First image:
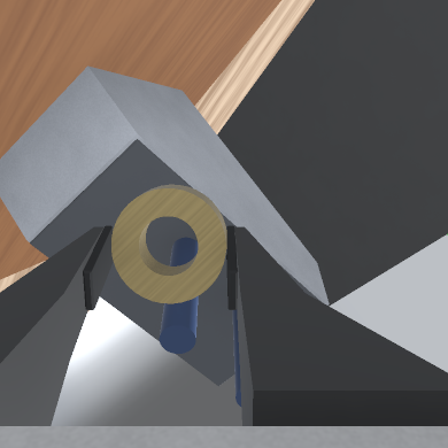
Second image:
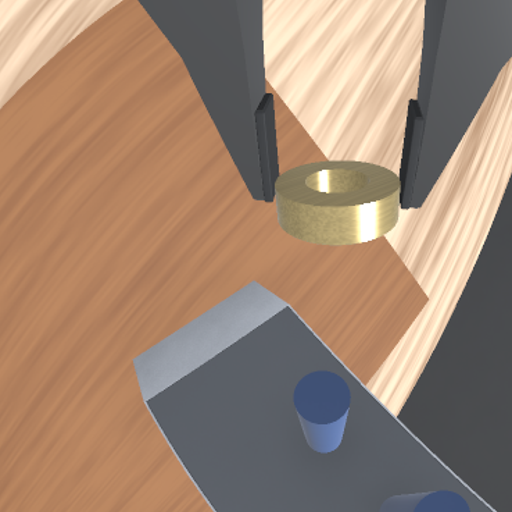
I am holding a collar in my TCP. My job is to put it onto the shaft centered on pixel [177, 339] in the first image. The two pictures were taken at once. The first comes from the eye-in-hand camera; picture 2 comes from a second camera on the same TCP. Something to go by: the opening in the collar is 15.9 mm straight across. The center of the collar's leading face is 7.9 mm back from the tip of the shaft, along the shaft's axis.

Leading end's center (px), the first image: (173, 238)
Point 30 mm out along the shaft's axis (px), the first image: (169, 419)
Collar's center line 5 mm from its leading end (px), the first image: (170, 242)
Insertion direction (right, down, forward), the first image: [0.00, -0.38, 0.93]
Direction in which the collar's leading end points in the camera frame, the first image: [0.06, -0.02, 1.00]
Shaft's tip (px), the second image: (322, 397)
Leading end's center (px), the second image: (338, 214)
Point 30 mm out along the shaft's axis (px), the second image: (319, 342)
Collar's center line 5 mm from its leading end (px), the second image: (337, 197)
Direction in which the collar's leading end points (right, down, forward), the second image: [0.04, 0.88, 0.47]
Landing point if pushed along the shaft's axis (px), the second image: (337, 234)
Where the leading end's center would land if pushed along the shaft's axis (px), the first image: (175, 223)
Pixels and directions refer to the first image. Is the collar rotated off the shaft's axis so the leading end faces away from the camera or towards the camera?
Away
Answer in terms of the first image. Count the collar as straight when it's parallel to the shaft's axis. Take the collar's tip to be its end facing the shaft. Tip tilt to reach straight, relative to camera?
21° toward the camera.
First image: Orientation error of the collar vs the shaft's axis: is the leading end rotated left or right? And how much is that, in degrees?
6° right
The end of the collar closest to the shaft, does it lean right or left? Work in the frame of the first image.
It leans right.
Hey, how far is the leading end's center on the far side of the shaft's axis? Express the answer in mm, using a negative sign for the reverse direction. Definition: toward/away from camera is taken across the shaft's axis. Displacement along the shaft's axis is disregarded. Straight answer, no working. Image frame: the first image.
-44.2
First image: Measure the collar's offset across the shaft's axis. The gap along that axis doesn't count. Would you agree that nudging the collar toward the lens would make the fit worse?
Yes
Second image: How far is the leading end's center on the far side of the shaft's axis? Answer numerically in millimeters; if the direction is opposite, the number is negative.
44.3
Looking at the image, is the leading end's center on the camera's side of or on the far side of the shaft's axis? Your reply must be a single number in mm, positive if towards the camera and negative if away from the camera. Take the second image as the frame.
-44.3
